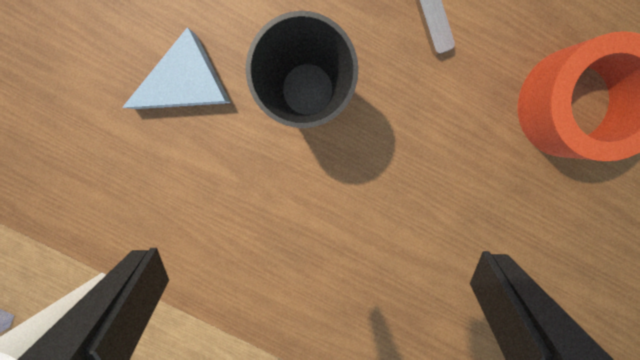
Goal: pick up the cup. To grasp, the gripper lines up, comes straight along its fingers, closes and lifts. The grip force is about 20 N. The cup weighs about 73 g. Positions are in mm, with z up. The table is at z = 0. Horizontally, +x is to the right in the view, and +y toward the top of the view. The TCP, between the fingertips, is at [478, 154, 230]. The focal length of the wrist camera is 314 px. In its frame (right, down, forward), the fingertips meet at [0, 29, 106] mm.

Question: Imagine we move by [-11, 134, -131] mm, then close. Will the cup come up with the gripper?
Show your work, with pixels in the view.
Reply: Open fingertips: [228, 1] and [380, 2]
Their height above the table: 98 mm
Way in: clear.
The fingers overlap it by 5 mm from their tips.
They meet a corner or a slope.
That's too steep for friction to hold.
Answer: No

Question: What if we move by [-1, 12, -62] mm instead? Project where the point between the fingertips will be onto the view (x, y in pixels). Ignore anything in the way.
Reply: [318, 195]

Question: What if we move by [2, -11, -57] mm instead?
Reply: [324, 240]

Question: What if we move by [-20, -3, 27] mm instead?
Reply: [238, 321]

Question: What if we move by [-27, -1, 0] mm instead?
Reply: [240, 267]
